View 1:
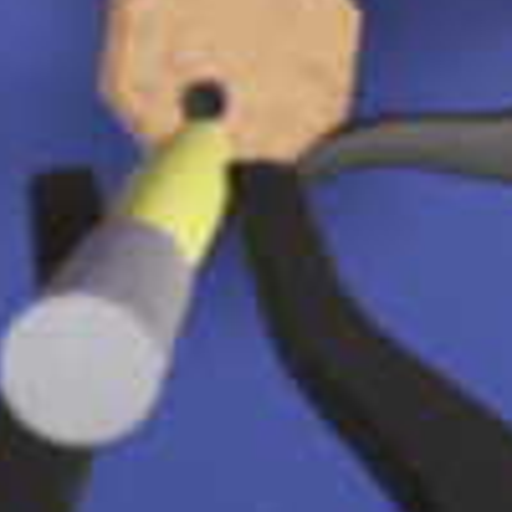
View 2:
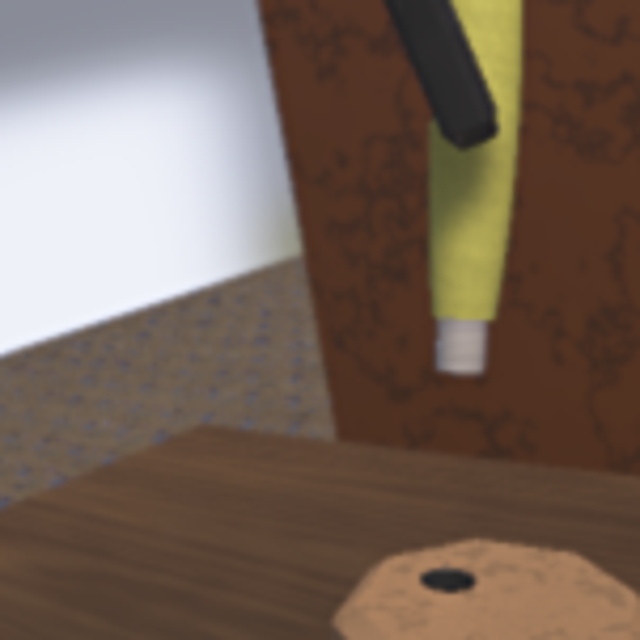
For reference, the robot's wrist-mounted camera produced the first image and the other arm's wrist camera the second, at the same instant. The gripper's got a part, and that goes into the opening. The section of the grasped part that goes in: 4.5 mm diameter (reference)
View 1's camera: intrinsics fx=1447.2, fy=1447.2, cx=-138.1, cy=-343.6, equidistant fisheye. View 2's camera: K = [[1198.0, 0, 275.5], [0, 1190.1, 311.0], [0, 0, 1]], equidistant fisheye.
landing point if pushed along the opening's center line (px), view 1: (185, 105)
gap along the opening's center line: 21 mm
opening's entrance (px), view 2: (448, 579)
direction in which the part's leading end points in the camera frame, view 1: [0.32, 0.14, 0.94]
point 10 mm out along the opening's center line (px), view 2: (453, 486)
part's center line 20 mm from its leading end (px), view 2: (472, 157)
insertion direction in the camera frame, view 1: [0.14, 0.14, 0.98]
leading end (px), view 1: (202, 140)
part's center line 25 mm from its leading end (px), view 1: (173, 196)
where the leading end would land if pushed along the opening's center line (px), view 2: (449, 570)
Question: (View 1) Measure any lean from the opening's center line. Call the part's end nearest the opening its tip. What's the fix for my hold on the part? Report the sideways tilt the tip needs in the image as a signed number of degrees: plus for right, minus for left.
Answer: -11.0°
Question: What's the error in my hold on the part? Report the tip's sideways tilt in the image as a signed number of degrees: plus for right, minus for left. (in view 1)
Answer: 11.0°
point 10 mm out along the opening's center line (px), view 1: (212, 118)
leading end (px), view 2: (459, 369)
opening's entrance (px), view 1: (203, 102)
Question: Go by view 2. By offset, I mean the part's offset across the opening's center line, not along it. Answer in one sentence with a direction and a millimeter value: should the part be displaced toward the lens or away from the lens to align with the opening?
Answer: It should be displaced 2 mm toward the lens.
